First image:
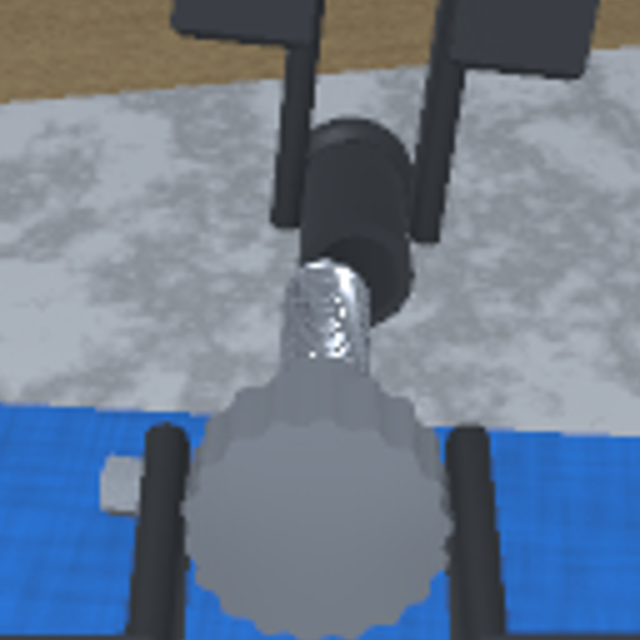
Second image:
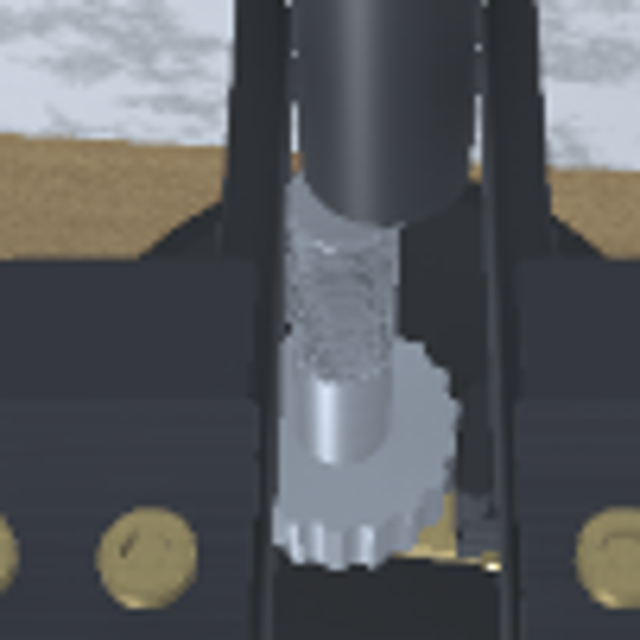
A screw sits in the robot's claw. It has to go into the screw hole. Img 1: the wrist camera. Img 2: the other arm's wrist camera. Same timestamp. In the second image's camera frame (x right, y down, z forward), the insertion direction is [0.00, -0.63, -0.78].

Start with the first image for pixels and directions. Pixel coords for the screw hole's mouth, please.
(356,277)

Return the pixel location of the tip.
(326,297)

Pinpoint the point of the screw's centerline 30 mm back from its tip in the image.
(319,463)

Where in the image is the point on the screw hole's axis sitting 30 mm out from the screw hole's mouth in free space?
(364,427)

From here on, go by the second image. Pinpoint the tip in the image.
(343,199)

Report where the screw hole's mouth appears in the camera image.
(386,154)

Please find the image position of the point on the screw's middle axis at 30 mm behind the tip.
(342,406)

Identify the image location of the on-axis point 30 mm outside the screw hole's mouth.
(386,381)

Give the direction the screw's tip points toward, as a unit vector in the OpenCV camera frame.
[0.02, -0.62, -0.79]

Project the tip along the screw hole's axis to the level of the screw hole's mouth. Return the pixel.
(341,153)

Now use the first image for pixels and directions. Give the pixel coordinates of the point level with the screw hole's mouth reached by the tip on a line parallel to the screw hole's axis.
(326,275)

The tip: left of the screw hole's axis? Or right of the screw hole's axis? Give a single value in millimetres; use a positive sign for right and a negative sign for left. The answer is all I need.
-2.9

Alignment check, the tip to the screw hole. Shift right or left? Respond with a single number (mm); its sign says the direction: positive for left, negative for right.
-2.9
